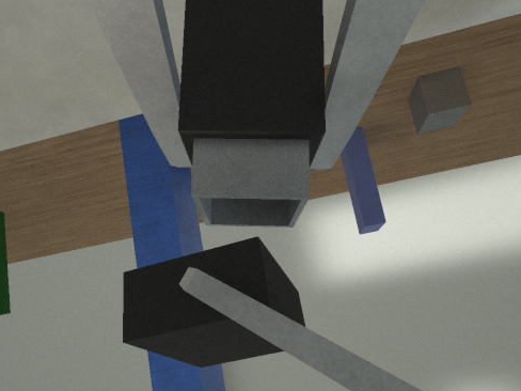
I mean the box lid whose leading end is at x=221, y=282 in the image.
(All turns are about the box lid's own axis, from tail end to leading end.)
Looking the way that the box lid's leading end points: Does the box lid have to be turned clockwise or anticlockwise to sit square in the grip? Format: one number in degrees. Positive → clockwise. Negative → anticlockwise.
+15
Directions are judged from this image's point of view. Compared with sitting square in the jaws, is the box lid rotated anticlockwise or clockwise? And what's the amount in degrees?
Anticlockwise, 15°
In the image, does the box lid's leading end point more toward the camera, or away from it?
Away
